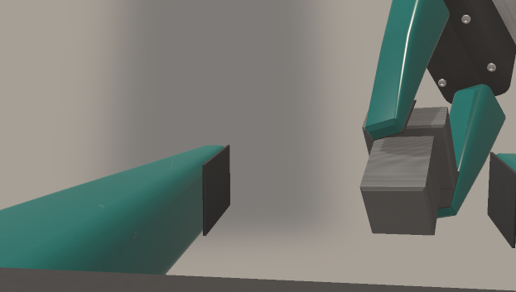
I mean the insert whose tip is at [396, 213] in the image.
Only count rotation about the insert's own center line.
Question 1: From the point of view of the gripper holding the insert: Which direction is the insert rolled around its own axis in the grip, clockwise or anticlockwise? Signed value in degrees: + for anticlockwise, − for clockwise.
19.0

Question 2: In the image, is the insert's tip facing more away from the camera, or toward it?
Toward

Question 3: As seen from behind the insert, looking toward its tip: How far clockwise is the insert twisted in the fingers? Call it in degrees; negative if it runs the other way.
-19.0
